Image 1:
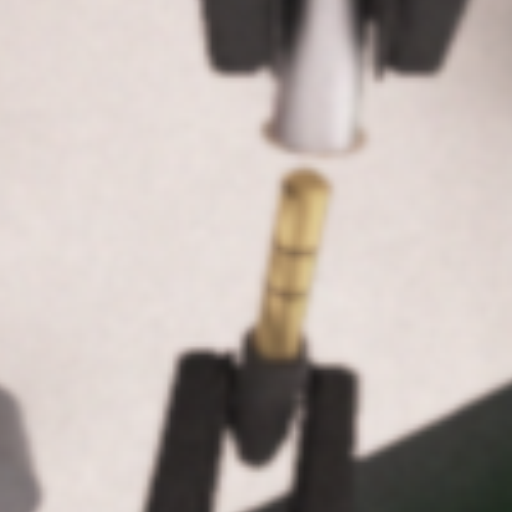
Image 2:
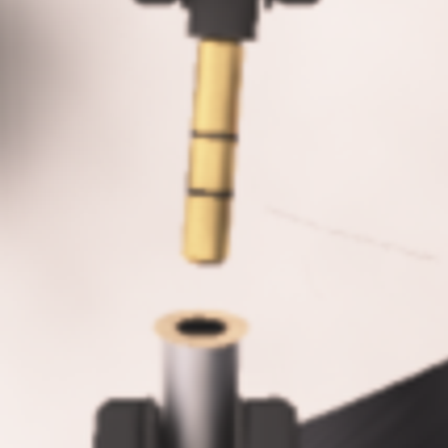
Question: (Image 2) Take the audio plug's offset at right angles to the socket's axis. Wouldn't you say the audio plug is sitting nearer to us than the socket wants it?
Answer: No

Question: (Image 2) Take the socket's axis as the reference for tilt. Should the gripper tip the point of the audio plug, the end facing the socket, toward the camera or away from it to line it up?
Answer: Away from it

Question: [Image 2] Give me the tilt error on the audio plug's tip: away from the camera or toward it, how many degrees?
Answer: Toward the camera, 14°

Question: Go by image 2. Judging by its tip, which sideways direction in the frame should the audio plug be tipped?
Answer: Right

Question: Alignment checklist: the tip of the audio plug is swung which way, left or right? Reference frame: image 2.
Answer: left

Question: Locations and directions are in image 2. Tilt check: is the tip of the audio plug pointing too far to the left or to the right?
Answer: left
